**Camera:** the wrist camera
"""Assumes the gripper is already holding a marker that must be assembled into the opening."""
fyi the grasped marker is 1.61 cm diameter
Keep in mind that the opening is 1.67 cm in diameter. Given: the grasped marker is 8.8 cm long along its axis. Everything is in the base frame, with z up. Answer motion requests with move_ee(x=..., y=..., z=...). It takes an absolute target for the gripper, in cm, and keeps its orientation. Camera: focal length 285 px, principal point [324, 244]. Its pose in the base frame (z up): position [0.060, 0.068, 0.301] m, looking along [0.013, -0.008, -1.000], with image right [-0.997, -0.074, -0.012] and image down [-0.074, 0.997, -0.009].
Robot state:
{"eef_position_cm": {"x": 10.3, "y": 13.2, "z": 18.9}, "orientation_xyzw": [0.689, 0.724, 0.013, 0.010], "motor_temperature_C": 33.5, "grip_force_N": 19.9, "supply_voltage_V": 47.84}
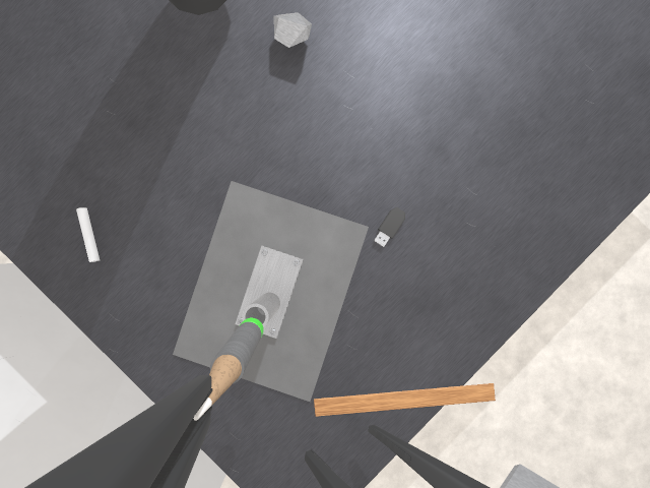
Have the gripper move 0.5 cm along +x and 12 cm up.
move_ee(x=10.8, y=13.2, z=30.9)
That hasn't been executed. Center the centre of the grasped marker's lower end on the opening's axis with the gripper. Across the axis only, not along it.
move_ee(x=11.2, y=13.5, z=18.9)
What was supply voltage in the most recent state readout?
47.84 V
